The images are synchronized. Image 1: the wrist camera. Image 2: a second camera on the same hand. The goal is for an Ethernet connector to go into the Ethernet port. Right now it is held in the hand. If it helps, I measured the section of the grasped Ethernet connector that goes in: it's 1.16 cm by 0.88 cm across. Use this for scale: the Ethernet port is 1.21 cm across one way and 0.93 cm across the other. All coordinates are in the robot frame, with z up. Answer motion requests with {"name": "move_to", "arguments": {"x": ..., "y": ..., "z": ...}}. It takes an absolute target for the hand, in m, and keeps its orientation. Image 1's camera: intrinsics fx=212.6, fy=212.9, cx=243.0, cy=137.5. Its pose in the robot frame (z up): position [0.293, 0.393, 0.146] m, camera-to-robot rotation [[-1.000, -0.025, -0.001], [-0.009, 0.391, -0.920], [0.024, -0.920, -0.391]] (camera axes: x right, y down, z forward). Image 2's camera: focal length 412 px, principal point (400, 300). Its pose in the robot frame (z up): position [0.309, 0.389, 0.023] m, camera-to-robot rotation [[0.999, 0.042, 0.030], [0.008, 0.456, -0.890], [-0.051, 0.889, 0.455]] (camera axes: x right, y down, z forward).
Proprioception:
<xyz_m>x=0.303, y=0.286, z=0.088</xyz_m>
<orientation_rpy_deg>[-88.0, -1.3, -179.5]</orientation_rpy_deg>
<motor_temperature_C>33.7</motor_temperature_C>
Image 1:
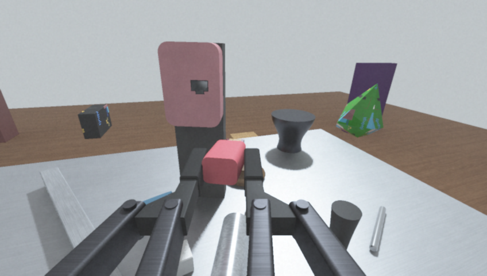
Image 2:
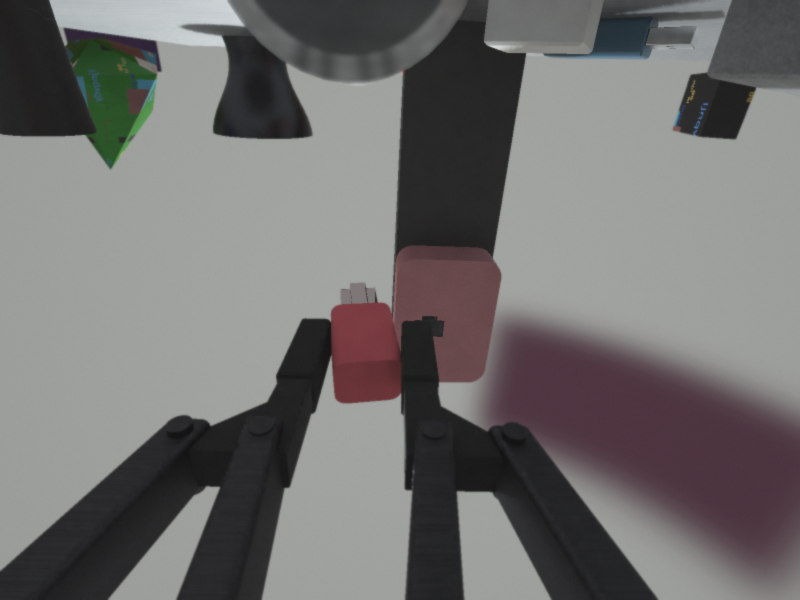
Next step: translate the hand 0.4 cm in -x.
{"name": "move_to", "arguments": {"x": 0.299, "y": 0.286, "z": 0.088}}

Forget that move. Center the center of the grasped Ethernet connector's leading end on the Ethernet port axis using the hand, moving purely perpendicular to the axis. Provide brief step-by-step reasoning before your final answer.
Now at x=0.303, y=0.286, z=0.088
Move by x=0.030, y=-0.001, z=0.032
x: 0.303 + 0.030 = 0.333
y: 0.286 - 0.001 = 0.285
z: 0.088 + 0.032 = 0.120
Answer: {"name": "move_to", "arguments": {"x": 0.333, "y": 0.285, "z": 0.120}}
